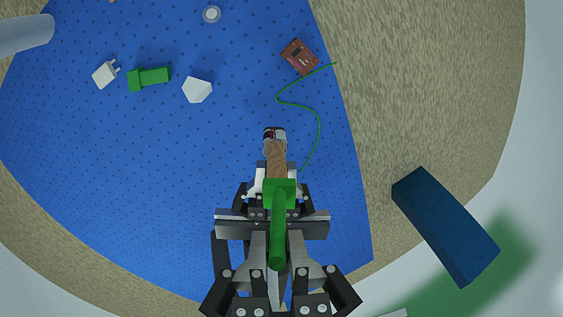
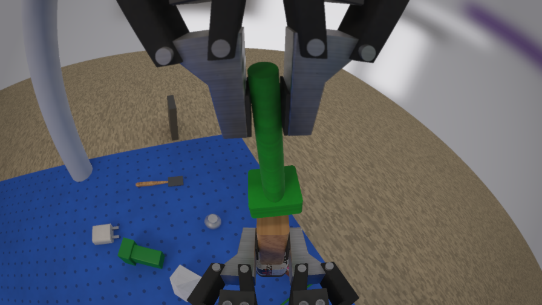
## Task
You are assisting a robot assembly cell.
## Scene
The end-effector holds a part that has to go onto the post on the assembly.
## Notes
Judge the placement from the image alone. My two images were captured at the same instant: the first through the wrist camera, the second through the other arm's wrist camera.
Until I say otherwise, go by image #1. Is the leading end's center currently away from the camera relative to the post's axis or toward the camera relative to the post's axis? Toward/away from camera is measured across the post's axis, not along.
Toward
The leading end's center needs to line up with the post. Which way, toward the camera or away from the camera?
Away
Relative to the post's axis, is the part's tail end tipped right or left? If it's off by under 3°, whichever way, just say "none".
Left
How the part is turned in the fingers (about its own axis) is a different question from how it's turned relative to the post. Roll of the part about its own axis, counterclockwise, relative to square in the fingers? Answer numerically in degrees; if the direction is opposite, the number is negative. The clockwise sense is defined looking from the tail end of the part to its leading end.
0
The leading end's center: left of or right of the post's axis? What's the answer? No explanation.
Right
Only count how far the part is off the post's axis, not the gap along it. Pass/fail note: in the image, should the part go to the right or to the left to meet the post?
To the left
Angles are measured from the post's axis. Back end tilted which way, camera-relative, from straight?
Toward the camera.
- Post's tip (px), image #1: (277, 184)
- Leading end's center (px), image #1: (279, 190)
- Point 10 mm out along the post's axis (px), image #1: (277, 192)
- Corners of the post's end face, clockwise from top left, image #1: (267, 175), (288, 176), (286, 191), (266, 191)
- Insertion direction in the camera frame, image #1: [-0.06, -0.57, 0.82]
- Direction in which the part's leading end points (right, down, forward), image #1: [0.02, -0.55, 0.83]
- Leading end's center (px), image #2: (274, 196)
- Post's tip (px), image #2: (272, 220)
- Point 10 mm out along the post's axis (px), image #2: (273, 210)
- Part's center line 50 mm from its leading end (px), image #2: (266, 106)
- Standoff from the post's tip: 14.0 mm
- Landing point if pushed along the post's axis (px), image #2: (274, 210)
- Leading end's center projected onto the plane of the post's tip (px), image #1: (278, 178)
